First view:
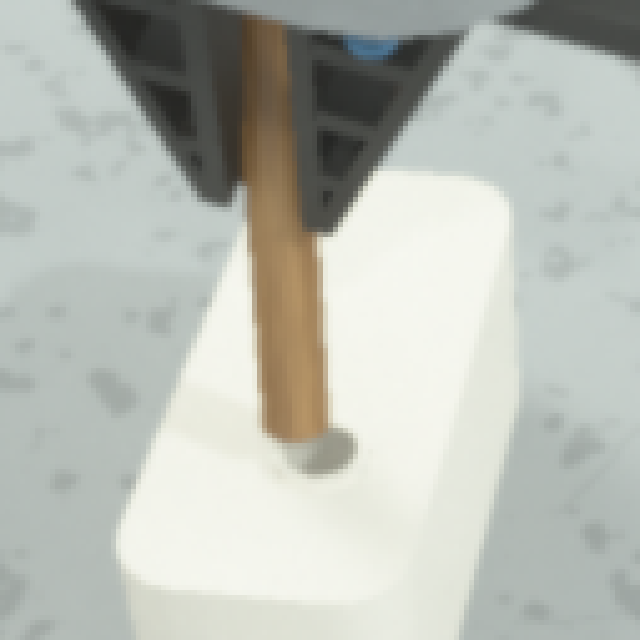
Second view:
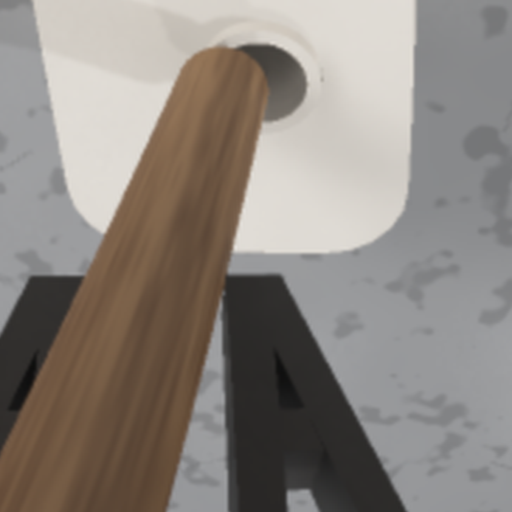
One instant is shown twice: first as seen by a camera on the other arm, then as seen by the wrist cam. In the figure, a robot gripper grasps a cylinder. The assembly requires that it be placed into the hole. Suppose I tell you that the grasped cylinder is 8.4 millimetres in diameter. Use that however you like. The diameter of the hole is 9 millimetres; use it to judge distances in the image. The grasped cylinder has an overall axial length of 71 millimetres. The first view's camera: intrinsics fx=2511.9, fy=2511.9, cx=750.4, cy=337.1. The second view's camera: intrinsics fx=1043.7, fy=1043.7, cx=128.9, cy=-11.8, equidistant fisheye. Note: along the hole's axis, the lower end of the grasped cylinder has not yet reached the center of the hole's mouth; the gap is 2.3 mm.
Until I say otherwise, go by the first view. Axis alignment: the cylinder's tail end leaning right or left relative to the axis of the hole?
Right
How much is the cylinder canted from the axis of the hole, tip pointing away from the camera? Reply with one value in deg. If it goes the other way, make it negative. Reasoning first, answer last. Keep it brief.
If it were straight, the cylinder would be seen about 47° from end-on
It's seen about 59° from end-on
Its tail end leans 59 - 47 = 12° away from the camera, so its tip points towards the camera
So: -12
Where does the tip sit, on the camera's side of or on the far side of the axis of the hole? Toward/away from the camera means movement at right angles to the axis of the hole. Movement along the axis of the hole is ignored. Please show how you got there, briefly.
The first view: tip at [295, 427], hole at [320, 449]
The second view: tip at [222, 88], hole at [259, 84]
Let g be the gap along the axis, d the offset away from the first view's camera, and s the offset to the right in the first view
s ≈ -2.6 mm
In the first view it looks 3.1 mm out along the axis: 0.72 g + 0.69 d = 3.1
In the second view it looks 0.8 mm out along the axis: 0.56 g - 0.74 d - 0.38 s = 0.8
Solving: g = 2.4 mm, d = 2.0 mm
So: Far side
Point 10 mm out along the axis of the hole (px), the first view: [313, 389]
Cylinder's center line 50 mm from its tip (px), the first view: [271, 47]
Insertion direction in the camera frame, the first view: [-0.03, 0.75, 0.67]
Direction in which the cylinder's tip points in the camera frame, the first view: [-0.03, 0.87, 0.49]
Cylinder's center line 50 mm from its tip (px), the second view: [90, 463]
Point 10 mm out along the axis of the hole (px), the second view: [251, 149]
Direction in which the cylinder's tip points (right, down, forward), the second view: [0.21, -0.28, 0.94]
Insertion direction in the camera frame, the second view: [0.17, -0.48, 0.86]
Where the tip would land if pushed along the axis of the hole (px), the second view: [225, 74]
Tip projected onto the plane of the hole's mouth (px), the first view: [297, 441]
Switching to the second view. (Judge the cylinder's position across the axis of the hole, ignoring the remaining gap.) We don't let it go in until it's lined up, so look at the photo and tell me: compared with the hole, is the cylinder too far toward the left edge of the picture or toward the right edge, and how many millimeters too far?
Toward the left edge, 3.3 mm
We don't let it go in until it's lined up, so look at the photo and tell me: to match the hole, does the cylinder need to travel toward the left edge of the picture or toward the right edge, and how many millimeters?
Toward the right edge, 3.3 mm
